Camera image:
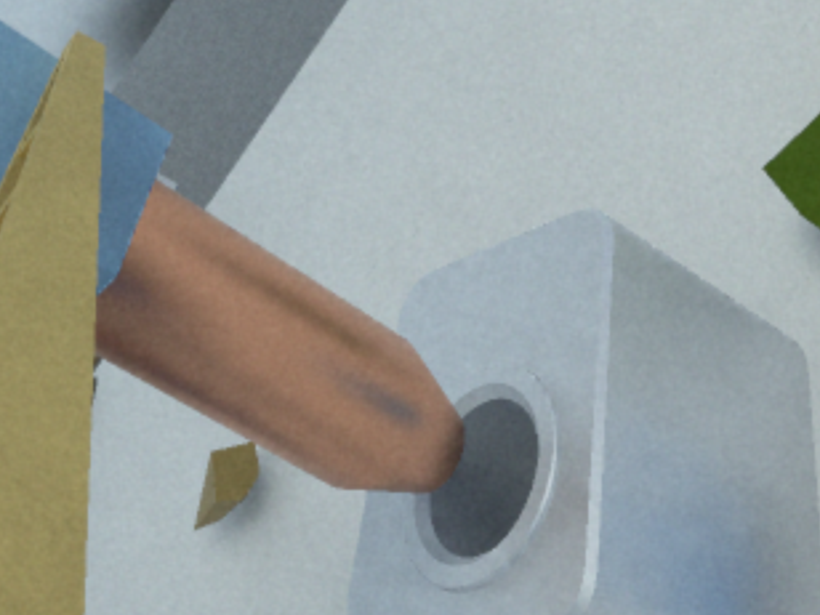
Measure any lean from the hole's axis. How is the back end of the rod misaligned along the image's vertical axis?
Tilted up
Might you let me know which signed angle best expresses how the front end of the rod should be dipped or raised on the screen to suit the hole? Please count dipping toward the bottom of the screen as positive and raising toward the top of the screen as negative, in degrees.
-2.0°
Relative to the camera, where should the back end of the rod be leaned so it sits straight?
Away from the camera
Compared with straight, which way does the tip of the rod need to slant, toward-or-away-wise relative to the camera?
Toward the camera
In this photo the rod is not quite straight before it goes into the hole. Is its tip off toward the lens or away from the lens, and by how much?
Away from the lens, 3.5°
